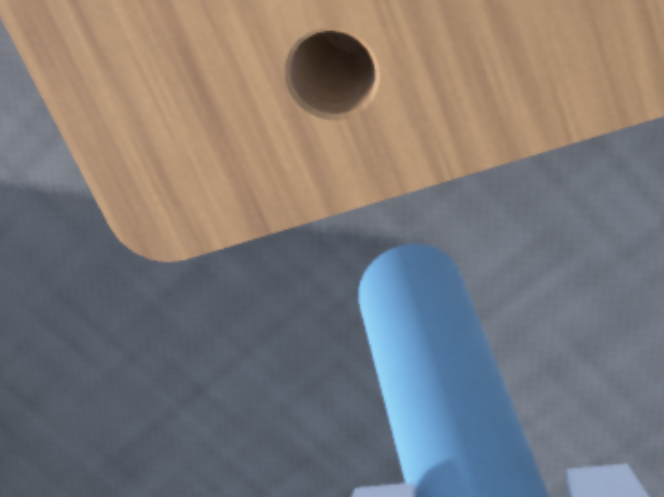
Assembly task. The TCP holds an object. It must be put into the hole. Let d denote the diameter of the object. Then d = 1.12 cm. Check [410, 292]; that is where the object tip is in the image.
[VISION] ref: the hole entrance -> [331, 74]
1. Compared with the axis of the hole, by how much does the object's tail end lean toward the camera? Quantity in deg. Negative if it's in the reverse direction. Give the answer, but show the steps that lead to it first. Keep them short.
Leading end at [410, 292]
30 mm back along its center line: [460, 444]
If it were straight, that would be at [374, 459]
The difference has a component of 32.5 px toward the camera
At about 8.97 px/mm, that's 32.5 / 8.97 = 3.6 mm
Its tail end leans asin(3.6 / 30) = 7° that way, so its leading end points away from the camera
Answer: 7
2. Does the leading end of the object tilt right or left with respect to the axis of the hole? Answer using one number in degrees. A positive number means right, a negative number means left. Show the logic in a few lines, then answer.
Leading end at [410, 292]
30 mm back along its center line: [460, 444]
If it were straight, that would be at [374, 459]
The difference has a component of 76.5 px right
At about 11.11 px/mm, that's 76.5 / 11.11 = 6.9 mm
Its tail end leans asin(6.9 / 30) = 13° that way, so its leading end points left
Answer: -13
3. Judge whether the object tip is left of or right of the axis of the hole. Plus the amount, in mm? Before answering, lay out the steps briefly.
Leading end at [410, 292], hole at [331, 74]
Gap along the axis ≈ 50.9 mm
Pushed straight in, it lands at [452, 99]
Its miss has a component of 122.8 px right
Scale that way ≈ 7.49 px/mm
Offset = 122.8 / 7.49 = 16.4 mm
Answer: Right, 16.4 mm
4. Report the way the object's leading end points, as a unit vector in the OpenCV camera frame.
[-0.08, -0.57, 0.82]
